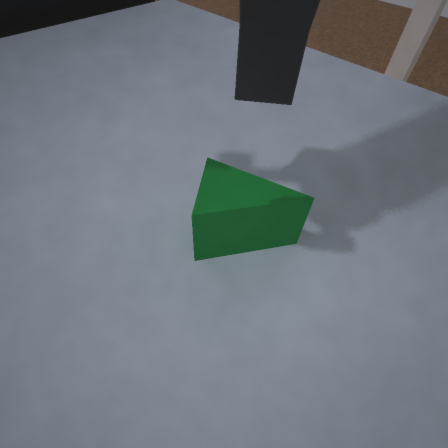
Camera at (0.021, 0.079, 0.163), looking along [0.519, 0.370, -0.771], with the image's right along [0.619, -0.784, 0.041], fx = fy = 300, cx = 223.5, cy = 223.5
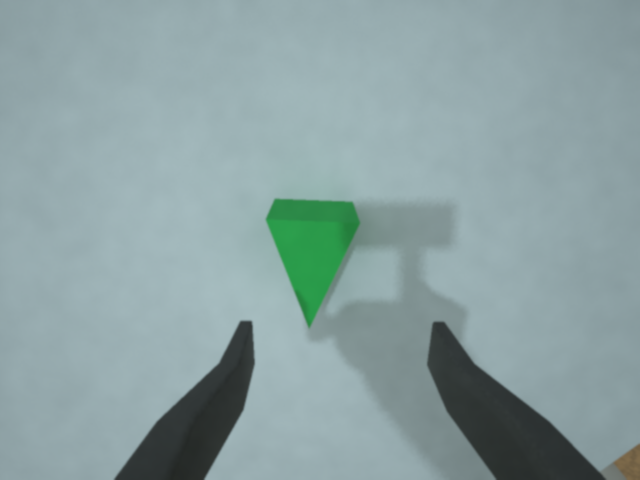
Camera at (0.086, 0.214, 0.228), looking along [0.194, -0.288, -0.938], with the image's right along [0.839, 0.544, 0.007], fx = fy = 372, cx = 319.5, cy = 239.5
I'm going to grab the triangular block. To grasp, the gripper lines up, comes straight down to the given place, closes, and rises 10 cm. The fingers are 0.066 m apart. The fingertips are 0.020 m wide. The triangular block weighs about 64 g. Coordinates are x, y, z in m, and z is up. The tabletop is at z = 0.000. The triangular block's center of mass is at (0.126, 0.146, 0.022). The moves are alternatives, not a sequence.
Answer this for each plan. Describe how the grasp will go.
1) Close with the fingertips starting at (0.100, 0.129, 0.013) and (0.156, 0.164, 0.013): It's held firmly, and lifts cleanly.
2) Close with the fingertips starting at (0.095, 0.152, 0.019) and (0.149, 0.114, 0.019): A finger hits the triangular block on the way in.
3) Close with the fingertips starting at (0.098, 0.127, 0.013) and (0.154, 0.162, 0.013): It's held firmly, and lifts cleanly.
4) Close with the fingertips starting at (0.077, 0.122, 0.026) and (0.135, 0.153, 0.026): A finger hits the triangular block on the way in.
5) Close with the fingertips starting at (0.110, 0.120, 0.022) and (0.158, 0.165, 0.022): It's held firmly, and lifts cleanly.
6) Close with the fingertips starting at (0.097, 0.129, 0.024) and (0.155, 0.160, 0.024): It's held firmly, and lifts cleanly.
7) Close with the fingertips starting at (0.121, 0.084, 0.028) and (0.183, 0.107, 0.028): The fingers miss it, and close on air.
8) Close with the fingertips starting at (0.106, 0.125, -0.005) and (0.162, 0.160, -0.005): A finger hits the table on the way in.
